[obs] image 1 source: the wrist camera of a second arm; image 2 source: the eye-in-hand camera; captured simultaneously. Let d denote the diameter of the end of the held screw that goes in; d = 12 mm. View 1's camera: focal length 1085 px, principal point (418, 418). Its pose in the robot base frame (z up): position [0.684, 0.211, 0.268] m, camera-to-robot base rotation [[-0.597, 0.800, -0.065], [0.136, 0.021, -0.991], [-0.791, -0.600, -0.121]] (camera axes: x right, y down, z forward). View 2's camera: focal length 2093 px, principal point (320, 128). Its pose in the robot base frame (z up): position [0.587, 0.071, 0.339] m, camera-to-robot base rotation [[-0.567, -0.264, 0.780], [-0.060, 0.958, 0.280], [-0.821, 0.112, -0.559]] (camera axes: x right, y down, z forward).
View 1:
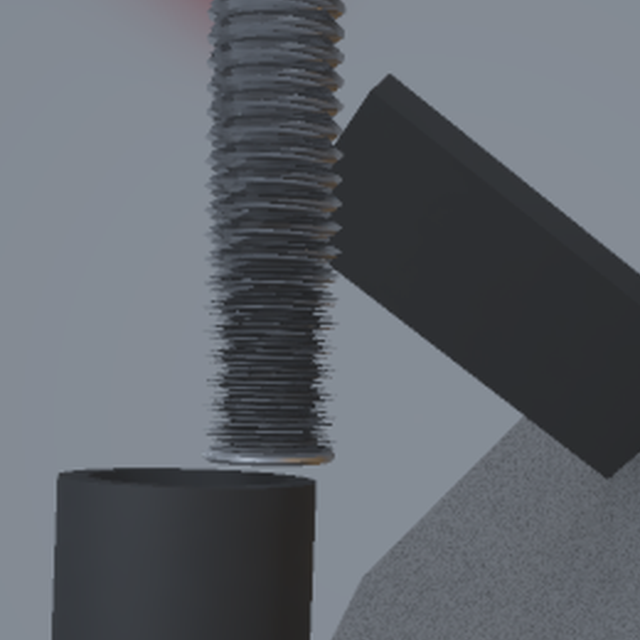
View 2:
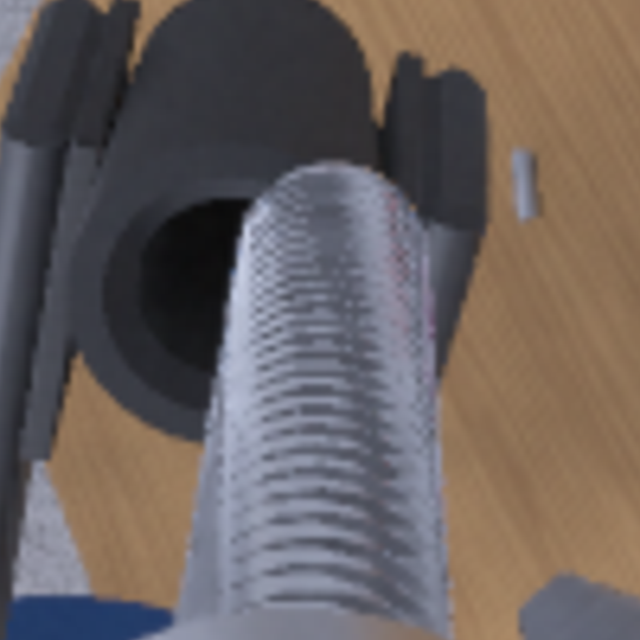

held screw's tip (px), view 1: (269, 460)
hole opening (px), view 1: (190, 477)
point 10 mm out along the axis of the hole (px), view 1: (195, 357)
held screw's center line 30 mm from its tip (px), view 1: (275, 116)
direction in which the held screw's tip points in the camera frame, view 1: [-0.02, 1.00, 0.04]
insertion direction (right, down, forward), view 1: [-0.04, 1.00, 0.02]
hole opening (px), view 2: (229, 298)
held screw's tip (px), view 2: (333, 247)
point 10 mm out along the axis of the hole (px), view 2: (222, 357)
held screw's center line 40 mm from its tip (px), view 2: (317, 562)
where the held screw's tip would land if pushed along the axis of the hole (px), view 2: (333, 240)
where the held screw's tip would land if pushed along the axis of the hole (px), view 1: (268, 475)

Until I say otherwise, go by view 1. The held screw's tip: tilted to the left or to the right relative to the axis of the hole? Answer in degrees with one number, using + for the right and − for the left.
+1

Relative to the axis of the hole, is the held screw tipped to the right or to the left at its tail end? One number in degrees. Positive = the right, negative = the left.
-1

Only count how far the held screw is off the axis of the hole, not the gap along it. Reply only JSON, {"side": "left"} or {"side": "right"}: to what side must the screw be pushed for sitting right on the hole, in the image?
{"side": "left"}

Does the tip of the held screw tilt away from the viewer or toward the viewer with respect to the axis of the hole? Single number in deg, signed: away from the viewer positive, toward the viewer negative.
+1

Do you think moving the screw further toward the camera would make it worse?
No

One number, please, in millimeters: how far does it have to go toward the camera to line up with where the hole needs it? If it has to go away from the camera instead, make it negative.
+4.1 mm

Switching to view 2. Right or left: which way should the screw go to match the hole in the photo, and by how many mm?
Left, 6.5 mm
